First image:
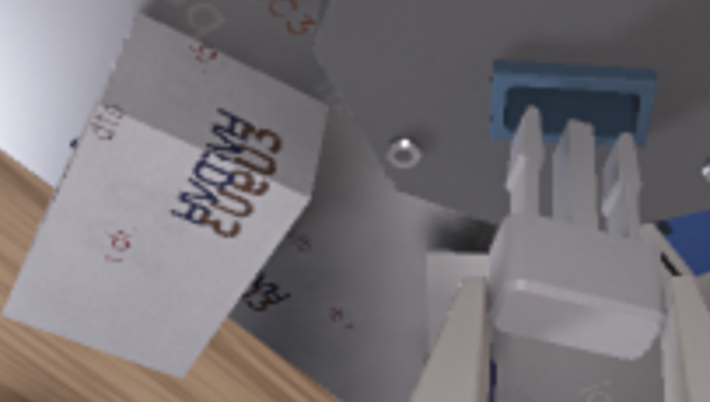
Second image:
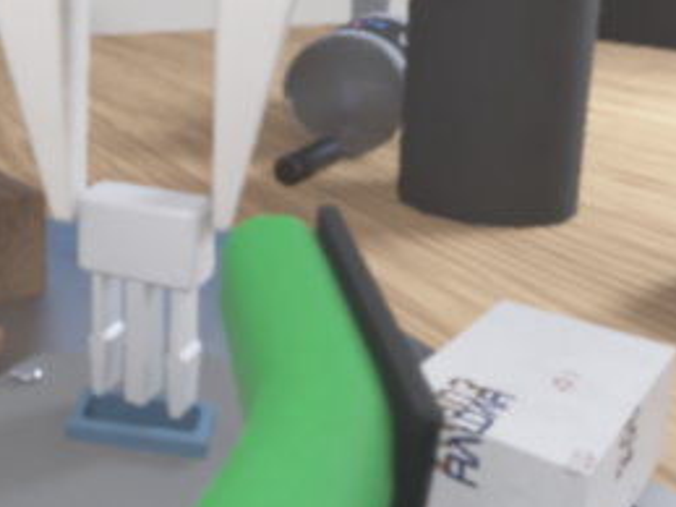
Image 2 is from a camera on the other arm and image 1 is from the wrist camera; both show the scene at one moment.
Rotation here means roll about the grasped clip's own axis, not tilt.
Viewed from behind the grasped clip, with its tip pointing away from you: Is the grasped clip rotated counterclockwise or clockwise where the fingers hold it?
Clockwise
